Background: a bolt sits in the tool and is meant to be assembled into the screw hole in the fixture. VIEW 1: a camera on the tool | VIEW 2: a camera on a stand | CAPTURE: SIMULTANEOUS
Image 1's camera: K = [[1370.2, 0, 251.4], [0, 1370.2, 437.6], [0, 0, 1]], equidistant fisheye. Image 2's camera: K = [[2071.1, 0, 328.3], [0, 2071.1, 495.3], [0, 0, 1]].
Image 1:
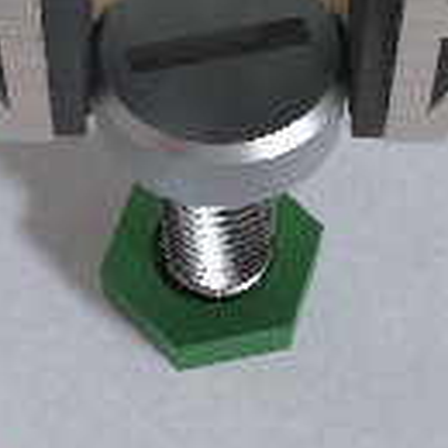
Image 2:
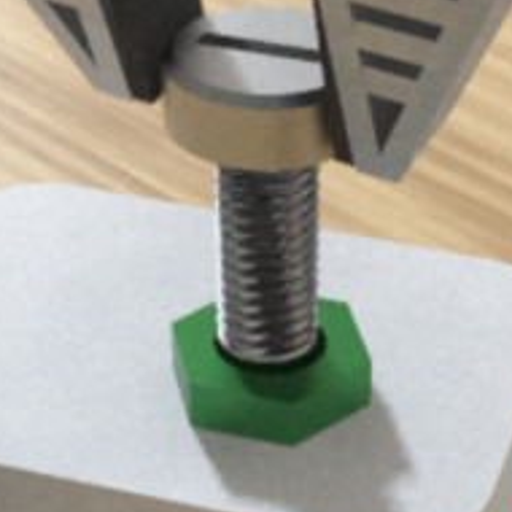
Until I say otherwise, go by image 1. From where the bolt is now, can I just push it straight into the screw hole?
No. Move the bolt 0.5 mm to the left. Then guide it straight in.
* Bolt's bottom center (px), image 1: (218, 250)
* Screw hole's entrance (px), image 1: (212, 248)
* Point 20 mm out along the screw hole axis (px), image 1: (212, 129)
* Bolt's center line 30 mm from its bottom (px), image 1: (219, 56)
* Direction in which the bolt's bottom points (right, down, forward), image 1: [-0.03, 0.34, 0.94]
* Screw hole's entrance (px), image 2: (270, 341)
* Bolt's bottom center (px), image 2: (267, 337)
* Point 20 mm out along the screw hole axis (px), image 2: (270, 164)
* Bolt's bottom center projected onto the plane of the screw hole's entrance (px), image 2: (267, 338)
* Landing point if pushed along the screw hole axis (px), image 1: (218, 250)
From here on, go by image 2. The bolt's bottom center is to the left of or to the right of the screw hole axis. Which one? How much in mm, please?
Left, 0.3 mm
